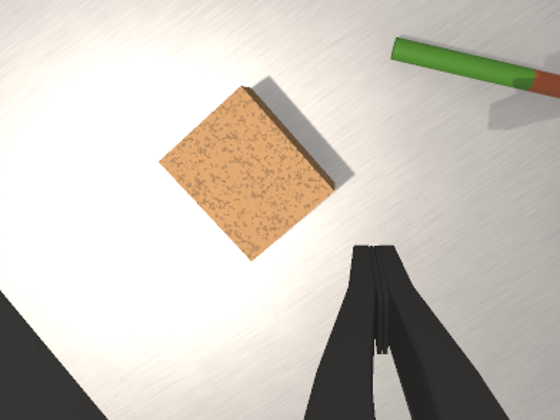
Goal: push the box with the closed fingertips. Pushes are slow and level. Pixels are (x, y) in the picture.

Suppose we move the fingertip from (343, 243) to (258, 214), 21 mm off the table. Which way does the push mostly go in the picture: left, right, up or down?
left

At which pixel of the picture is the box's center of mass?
(251, 172)

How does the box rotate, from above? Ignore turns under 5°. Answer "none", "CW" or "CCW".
CW
